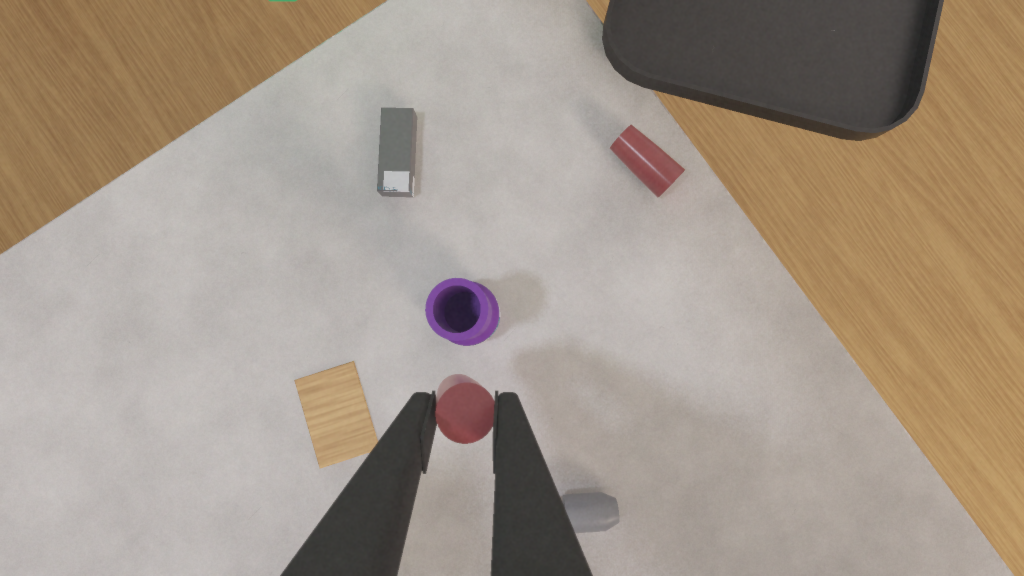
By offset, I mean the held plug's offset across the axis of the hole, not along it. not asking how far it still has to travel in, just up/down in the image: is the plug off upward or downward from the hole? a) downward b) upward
a

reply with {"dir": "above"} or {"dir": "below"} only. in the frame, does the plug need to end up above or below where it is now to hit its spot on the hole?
{"dir": "above"}

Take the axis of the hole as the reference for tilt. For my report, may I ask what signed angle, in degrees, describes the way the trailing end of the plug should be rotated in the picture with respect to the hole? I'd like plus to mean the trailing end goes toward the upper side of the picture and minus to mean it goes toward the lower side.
+2.6°

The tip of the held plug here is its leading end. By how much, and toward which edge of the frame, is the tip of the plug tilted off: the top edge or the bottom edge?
2.6° toward the top edge

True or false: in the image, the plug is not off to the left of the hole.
True

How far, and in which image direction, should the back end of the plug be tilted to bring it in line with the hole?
10.0° to the left

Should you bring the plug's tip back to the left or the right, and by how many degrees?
The right, 10.0°
